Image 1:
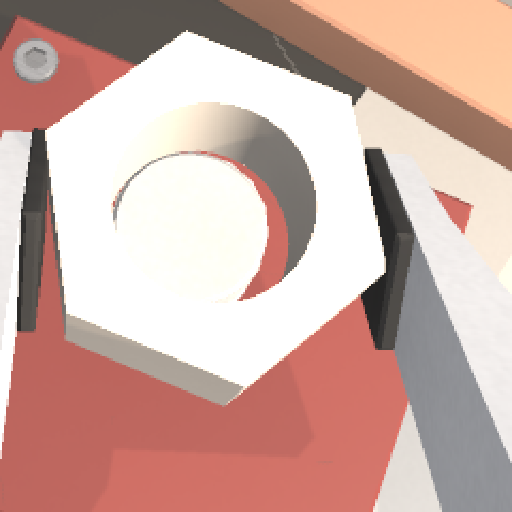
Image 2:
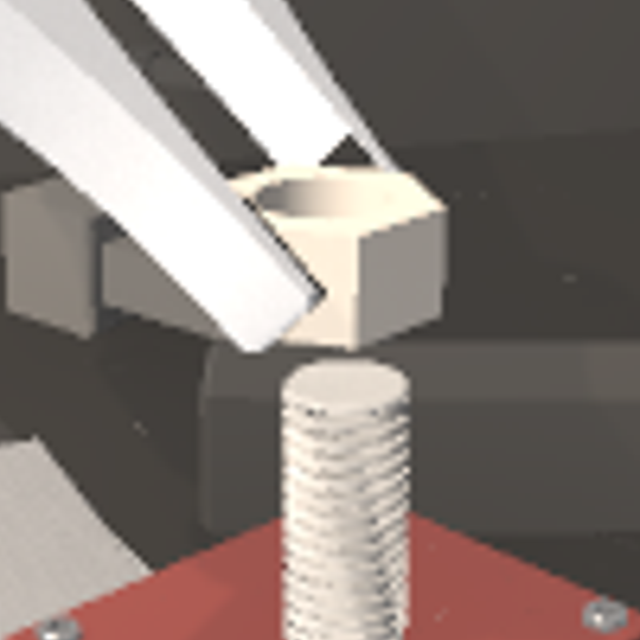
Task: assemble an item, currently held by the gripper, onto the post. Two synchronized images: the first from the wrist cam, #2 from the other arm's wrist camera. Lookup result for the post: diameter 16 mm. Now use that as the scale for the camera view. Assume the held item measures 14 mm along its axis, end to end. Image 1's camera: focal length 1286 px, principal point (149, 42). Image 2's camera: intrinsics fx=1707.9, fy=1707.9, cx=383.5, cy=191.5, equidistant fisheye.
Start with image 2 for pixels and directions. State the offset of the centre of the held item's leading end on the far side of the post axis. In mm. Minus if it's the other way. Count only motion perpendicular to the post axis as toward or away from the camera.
1.7
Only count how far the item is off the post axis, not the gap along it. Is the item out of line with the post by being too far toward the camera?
No
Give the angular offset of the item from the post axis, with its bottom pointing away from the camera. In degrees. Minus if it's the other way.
0
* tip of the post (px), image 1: (190, 225)
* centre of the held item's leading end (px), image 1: (197, 239)
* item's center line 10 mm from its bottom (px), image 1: (209, 211)
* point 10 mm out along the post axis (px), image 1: (201, 198)
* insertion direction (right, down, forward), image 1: [-0.07, 0.37, 0.93]
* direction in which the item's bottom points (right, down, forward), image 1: [-0.07, 0.37, 0.93]
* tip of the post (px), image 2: (347, 382)
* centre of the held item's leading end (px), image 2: (321, 305)
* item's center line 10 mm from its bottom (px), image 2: (321, 226)
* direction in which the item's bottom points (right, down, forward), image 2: [-0.02, 0.96, 0.29]
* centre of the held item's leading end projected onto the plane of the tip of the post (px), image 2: (321, 377)
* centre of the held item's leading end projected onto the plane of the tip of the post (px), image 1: (187, 261)
